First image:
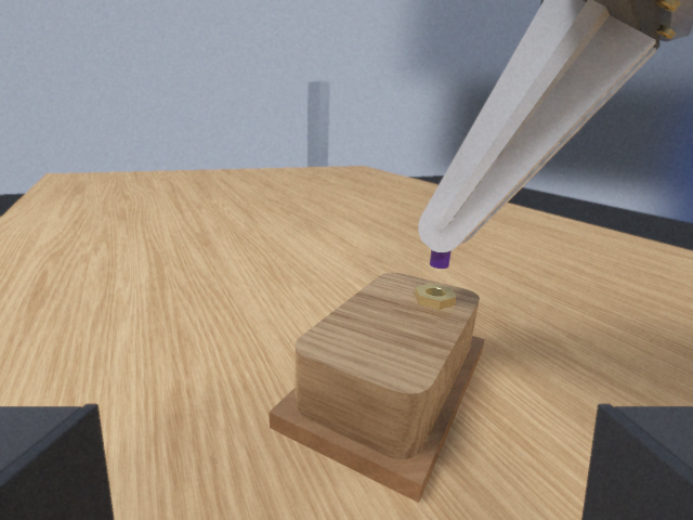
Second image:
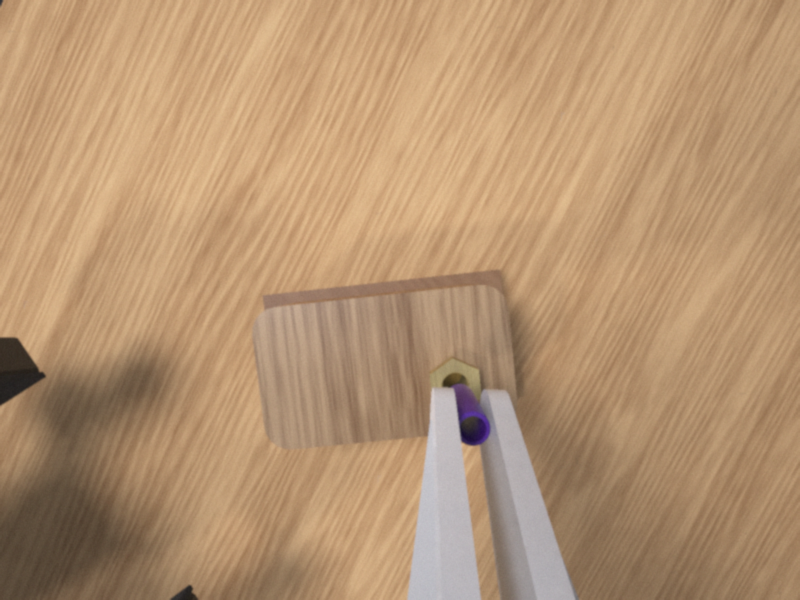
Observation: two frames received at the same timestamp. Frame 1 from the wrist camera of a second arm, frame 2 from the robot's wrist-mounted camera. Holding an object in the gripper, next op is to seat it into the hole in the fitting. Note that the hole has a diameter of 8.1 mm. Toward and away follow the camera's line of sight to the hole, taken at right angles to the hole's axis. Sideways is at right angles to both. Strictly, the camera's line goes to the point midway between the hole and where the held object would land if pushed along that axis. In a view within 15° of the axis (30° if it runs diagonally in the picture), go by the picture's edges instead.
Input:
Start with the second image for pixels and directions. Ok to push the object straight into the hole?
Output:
Yes. It's lined up and straight, so guide it straight in.
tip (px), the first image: (439, 265)
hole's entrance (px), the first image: (435, 291)
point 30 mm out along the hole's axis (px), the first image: (445, 219)
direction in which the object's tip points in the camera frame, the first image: [-0.04, 0.93, 0.38]
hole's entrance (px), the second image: (455, 386)
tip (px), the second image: (460, 397)
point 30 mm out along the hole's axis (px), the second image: (470, 421)
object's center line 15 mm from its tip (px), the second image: (467, 416)
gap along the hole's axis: 11.5 mm
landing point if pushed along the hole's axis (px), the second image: (455, 386)
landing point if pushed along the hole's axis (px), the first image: (435, 291)
